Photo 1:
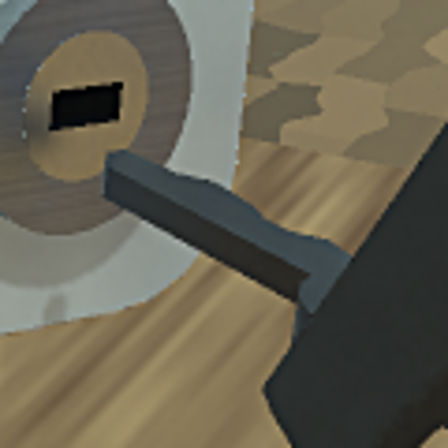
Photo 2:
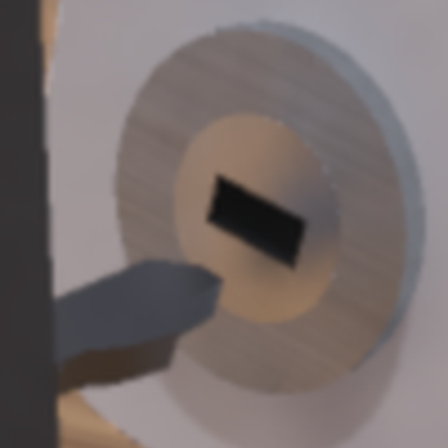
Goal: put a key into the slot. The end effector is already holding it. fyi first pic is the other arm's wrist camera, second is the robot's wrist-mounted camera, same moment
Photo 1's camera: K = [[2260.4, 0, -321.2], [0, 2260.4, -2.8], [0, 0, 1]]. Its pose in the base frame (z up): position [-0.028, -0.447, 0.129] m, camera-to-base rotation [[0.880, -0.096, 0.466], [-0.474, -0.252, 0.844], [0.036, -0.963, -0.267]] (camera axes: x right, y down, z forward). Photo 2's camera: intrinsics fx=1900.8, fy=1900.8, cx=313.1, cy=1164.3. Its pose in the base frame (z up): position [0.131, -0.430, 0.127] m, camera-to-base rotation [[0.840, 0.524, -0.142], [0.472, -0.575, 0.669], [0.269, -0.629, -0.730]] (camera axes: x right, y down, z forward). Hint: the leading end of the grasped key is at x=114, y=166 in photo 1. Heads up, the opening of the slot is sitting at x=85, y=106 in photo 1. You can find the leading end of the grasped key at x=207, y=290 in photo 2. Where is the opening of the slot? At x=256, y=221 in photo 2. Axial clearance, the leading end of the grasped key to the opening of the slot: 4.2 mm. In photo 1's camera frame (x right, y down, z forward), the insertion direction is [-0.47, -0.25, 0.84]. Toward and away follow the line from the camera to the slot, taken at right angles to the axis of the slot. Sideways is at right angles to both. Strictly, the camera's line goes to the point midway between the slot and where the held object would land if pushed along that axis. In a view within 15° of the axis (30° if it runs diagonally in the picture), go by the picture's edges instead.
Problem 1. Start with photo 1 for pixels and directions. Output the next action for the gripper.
Twist the key 3° counterclockwise, as seen from its tail end. Shift the key 3.2 mm up in the image and 1.4 mm toward the camera. Then slide it straight in.
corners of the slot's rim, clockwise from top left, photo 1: x=51, y=91, x=122, y=81, x=118, y=120, x=48, y=131
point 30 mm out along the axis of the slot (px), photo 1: x=370, y=239
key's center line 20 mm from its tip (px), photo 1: x=291, y=259
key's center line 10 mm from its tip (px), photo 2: x=116, y=332
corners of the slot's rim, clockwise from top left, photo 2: x=217, y=171, x=308, y=220, x=295, y=271, x=205, y=222
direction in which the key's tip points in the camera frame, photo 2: [0.50, -0.55, 0.66]
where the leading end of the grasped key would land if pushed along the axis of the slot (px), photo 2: x=240, y=273
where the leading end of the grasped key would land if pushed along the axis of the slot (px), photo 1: x=79, y=149
